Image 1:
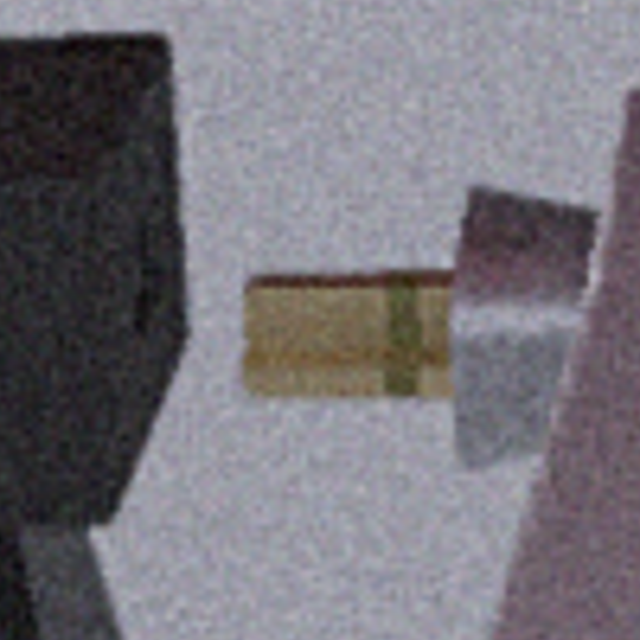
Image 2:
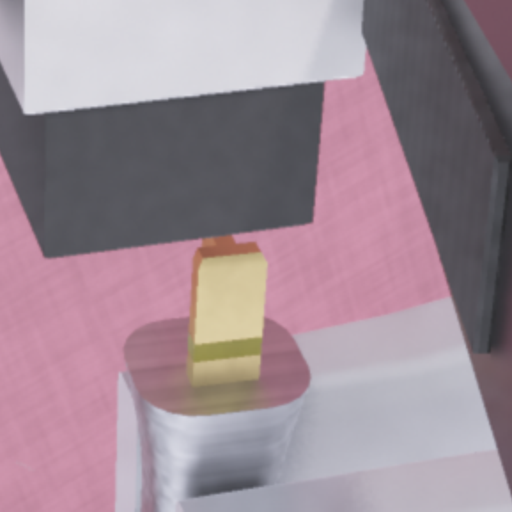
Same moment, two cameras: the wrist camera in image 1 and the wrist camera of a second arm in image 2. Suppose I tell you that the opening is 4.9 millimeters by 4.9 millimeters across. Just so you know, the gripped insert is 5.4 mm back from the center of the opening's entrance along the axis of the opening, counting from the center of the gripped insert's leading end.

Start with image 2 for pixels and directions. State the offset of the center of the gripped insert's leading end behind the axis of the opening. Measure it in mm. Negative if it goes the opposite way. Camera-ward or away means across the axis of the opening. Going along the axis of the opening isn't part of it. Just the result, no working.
+2
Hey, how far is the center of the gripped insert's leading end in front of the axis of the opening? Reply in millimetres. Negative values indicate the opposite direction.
-2
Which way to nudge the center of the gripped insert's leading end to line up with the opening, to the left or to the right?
Left
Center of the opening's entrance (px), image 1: x=147, y=267
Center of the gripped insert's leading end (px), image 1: x=247, y=325
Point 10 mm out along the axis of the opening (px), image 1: x=373, y=266
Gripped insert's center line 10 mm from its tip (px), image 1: x=484, y=324
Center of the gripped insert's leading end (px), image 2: x=223, y=238
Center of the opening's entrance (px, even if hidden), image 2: x=141, y=173
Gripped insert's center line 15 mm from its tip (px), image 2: x=211, y=434
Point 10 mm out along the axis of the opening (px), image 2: x=136, y=313
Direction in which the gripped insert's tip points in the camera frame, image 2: [0.02, -0.90, -0.44]
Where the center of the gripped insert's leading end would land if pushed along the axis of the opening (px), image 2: x=228, y=162
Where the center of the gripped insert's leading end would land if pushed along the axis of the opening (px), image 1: x=118, y=326
